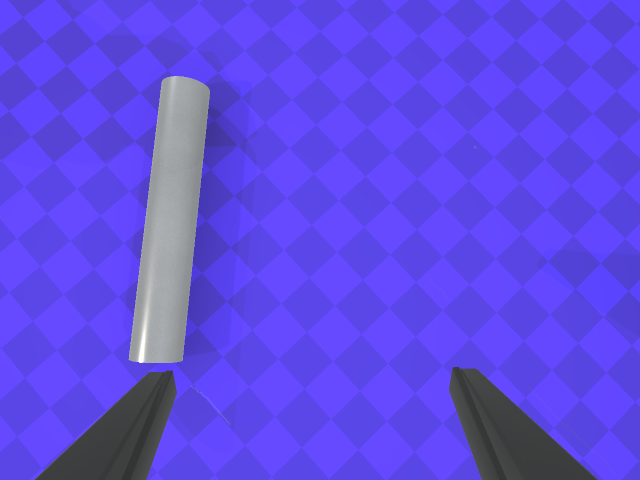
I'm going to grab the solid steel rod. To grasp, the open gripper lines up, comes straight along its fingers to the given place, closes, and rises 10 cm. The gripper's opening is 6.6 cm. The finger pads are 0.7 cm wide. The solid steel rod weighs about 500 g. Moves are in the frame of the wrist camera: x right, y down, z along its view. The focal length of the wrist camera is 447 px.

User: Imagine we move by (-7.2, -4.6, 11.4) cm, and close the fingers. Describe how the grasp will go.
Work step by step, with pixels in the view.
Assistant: Open fingertips: (103, 216) and (237, 215)
Their height above the table: 1.5 cm
Way in: clear.
The fingers overlap it by 1.4 cm from their tips.
Width at the pads: 2.3 cm
Once gripped, the pads press on it about 5° from head-on.
Weight: about 500 g
Center of mass: (171, 217)
The pads can hold that.
Answer: It's held firmly, and lifts cleanly.
